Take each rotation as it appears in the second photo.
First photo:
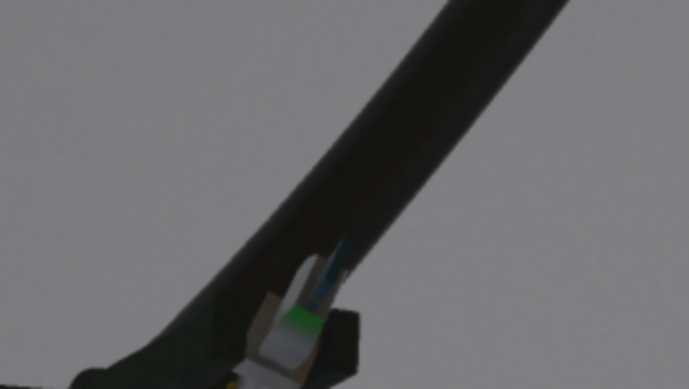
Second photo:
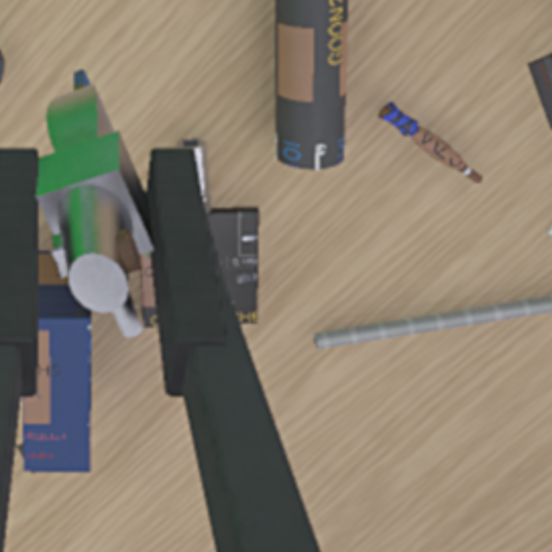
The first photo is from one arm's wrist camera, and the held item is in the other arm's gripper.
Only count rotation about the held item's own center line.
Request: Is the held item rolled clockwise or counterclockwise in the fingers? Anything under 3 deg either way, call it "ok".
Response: Counterclockwise
